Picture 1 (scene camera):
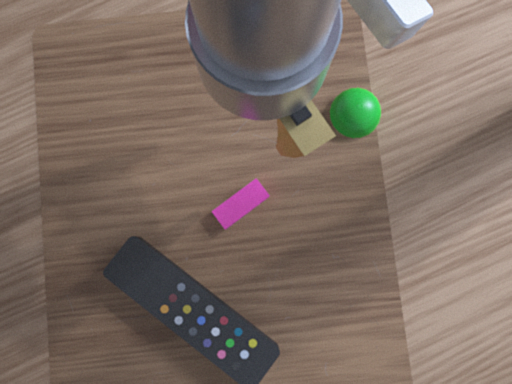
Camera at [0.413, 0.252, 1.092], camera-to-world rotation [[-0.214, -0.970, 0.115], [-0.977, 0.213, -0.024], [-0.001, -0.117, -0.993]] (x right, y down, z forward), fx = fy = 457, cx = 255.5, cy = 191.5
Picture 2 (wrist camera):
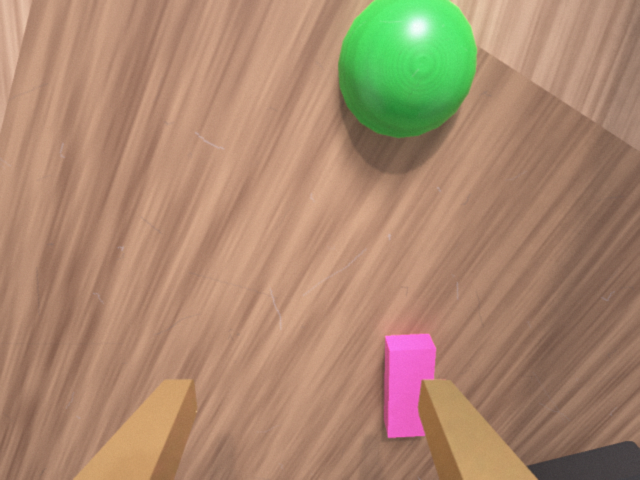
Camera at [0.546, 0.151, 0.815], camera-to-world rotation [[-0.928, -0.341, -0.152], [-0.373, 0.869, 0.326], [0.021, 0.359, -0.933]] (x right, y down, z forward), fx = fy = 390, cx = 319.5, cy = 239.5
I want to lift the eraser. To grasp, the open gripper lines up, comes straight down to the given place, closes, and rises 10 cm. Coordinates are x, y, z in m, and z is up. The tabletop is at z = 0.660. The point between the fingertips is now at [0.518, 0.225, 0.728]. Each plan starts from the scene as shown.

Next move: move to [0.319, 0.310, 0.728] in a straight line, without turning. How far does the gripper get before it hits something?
All the way

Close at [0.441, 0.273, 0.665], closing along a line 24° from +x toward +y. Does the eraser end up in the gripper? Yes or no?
Yes

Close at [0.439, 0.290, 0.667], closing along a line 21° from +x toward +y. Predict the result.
The fingers miss it, and close on air.
